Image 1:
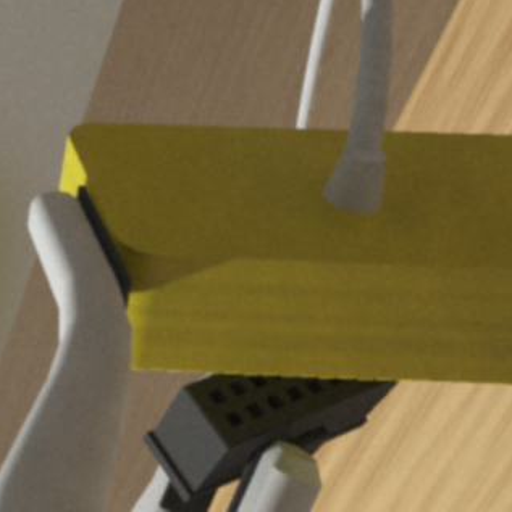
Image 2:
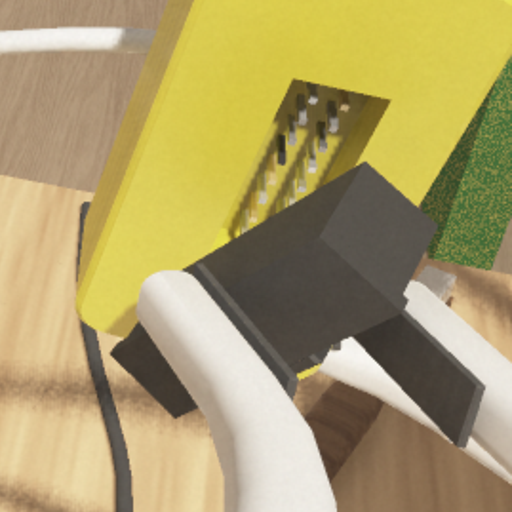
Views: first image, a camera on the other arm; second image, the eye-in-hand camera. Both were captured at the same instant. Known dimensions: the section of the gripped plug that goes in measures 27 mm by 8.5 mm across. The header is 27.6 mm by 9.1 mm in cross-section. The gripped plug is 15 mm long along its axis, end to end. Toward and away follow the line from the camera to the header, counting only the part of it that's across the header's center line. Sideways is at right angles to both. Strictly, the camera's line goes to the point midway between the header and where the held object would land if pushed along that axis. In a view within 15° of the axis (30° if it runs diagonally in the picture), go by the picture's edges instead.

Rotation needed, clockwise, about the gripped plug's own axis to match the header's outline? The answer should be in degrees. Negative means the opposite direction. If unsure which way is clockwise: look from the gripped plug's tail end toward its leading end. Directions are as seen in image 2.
-24
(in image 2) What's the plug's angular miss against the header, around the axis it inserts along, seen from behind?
24 degrees clockwise
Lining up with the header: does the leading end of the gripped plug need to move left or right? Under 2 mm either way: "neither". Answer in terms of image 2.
neither
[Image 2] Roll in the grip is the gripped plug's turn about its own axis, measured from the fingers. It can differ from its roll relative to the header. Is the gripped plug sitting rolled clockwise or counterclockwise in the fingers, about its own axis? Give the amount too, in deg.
25° clockwise
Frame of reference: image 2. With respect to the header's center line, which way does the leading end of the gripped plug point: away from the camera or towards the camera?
Away
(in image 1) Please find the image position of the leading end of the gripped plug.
(295,379)
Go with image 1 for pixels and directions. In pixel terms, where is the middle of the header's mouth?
(317,311)
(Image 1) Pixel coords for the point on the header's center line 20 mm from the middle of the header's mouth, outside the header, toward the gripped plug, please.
(279,437)
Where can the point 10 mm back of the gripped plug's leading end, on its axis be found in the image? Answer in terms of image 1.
(266,415)
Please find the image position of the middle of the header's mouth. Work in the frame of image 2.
(292,185)
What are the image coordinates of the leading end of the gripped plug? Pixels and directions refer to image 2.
(293,251)
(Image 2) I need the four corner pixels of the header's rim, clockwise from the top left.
(292,78), (391,99), (291,281), (206,258)
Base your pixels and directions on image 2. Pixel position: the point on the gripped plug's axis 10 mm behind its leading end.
(259,306)
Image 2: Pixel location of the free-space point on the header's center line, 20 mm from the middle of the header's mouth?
(299,318)
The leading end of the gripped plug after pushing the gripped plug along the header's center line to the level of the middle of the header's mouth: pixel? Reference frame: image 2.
(290,184)
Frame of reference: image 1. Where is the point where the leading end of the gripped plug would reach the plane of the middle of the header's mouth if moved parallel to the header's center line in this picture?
(316,310)
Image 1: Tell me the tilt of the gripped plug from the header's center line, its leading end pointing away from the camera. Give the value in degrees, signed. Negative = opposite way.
-17
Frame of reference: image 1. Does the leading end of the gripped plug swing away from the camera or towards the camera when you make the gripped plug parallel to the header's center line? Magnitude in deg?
17° away
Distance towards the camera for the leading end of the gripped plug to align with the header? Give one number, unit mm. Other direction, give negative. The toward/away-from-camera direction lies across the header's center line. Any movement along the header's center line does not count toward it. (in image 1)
0
